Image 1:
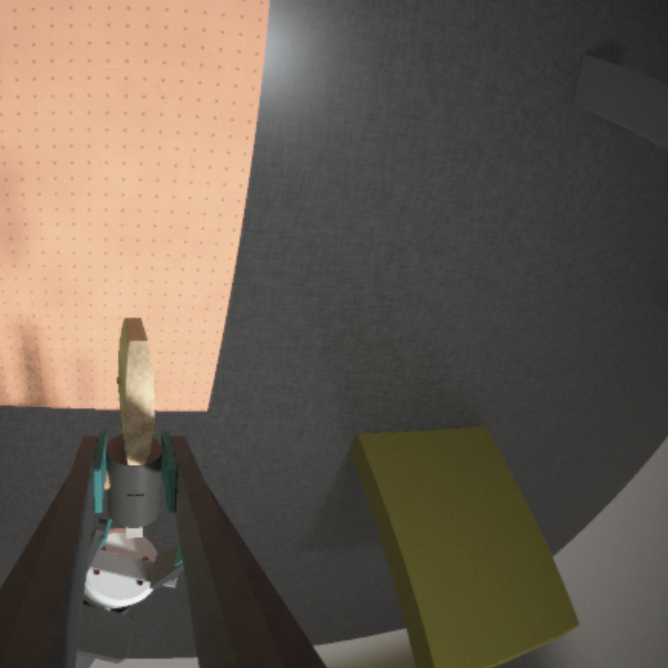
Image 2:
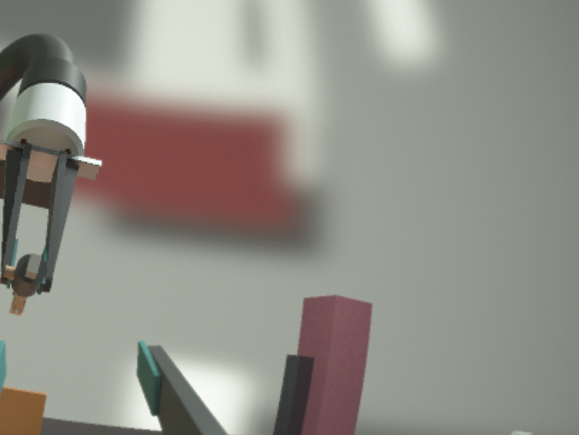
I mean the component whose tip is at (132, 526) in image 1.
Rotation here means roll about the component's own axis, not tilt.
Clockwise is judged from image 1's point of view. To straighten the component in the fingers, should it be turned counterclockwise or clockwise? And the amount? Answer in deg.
Clockwise, 4.8°

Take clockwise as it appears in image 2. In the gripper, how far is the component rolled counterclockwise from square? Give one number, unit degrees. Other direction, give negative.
-4.8

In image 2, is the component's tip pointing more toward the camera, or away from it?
Toward
